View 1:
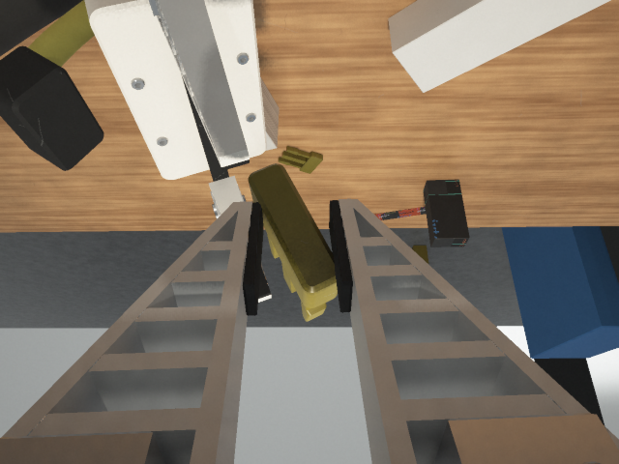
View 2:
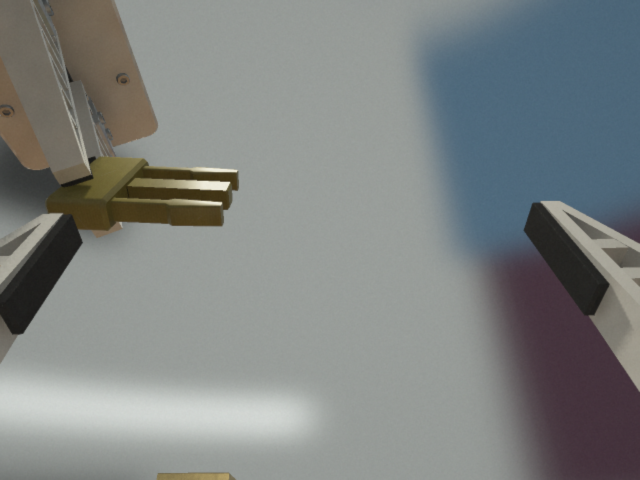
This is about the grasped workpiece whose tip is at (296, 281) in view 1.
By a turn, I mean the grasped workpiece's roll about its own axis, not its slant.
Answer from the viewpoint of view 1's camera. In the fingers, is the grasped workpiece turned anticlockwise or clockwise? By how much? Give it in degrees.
anticlockwise, 24°
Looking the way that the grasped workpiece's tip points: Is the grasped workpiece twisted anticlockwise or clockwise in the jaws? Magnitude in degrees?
anticlockwise, 24°
